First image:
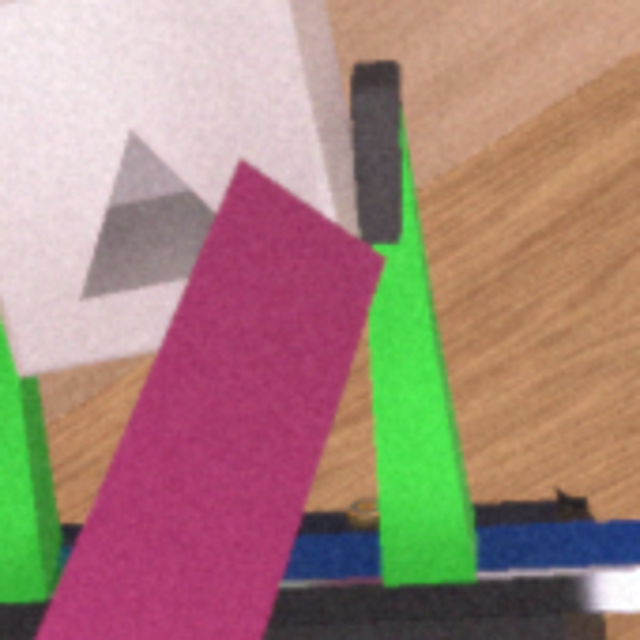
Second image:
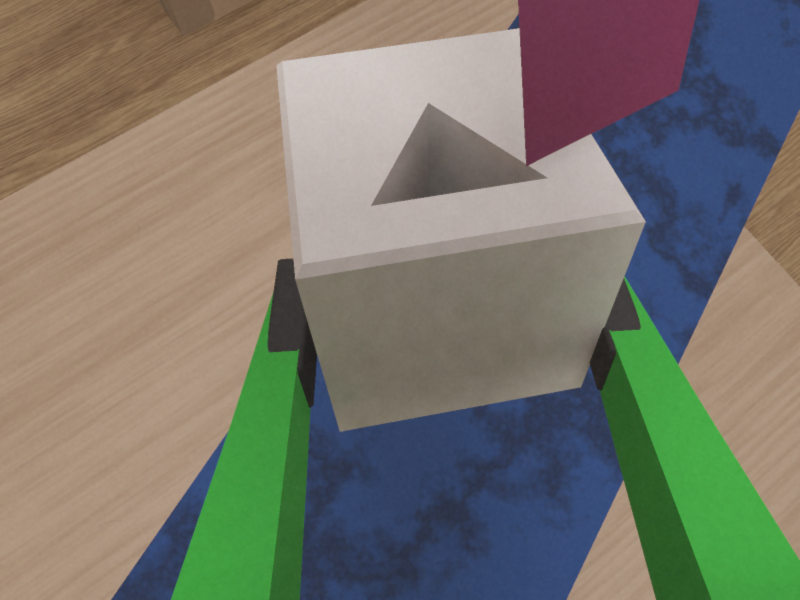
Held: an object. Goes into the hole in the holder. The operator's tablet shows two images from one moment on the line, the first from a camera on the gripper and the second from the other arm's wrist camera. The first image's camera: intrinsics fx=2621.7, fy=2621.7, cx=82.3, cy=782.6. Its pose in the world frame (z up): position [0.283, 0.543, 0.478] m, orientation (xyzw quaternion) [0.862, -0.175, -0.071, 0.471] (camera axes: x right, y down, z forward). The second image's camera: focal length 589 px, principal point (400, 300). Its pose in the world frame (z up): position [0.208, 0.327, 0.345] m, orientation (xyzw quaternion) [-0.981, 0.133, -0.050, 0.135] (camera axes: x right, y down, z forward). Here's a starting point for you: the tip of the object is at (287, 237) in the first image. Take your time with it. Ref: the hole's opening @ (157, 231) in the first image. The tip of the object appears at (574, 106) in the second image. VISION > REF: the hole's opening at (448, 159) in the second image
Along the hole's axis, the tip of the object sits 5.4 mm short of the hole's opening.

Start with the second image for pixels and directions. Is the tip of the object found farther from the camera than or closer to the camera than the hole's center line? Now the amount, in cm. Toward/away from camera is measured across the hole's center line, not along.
0.4 cm farther
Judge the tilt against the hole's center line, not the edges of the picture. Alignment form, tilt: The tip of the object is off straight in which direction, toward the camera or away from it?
The tip is off straight by 9.1° away from the camera.
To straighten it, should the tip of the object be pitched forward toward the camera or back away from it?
The tip should be pitched forward toward the camera.
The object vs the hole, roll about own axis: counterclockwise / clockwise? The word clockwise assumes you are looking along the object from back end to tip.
Counterclockwise
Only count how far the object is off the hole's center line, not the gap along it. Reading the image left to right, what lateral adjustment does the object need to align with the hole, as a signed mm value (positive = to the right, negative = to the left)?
-13 mm
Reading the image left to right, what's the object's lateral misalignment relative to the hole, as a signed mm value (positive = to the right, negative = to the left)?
+13 mm
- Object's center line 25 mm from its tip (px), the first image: (233, 380)
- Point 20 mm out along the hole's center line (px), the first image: (141, 317)
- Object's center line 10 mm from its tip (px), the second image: (578, 24)
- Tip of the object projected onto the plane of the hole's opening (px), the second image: (565, 147)
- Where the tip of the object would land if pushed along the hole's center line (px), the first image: (289, 215)
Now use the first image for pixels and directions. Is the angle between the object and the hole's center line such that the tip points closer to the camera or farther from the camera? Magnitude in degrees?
9.1° closer
